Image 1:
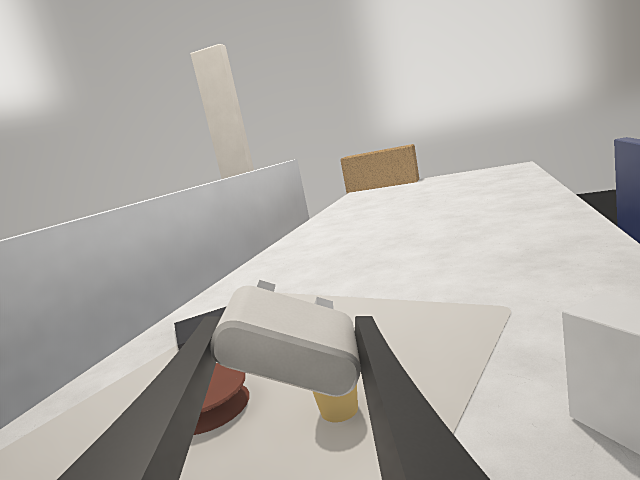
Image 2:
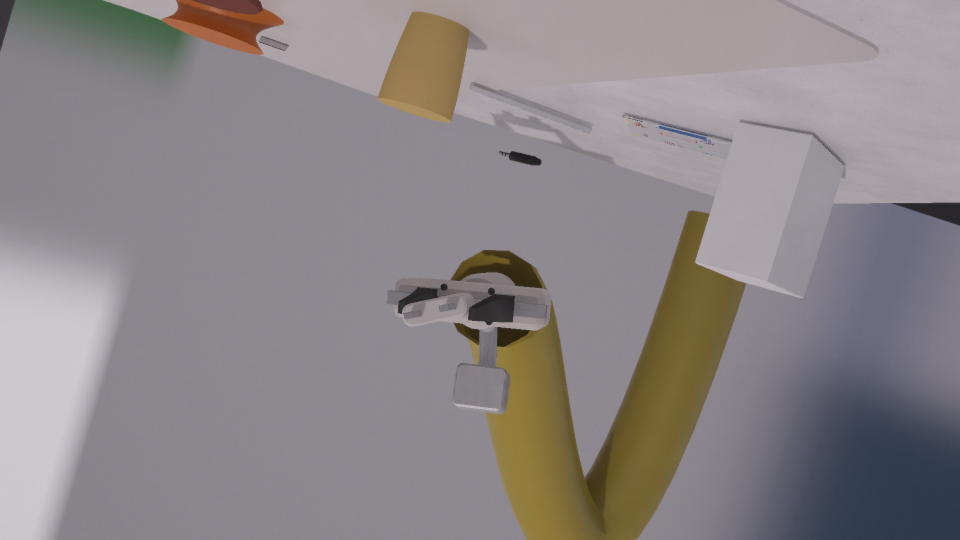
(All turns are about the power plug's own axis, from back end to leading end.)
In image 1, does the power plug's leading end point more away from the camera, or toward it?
away

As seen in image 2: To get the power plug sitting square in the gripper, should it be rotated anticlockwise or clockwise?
clockwise
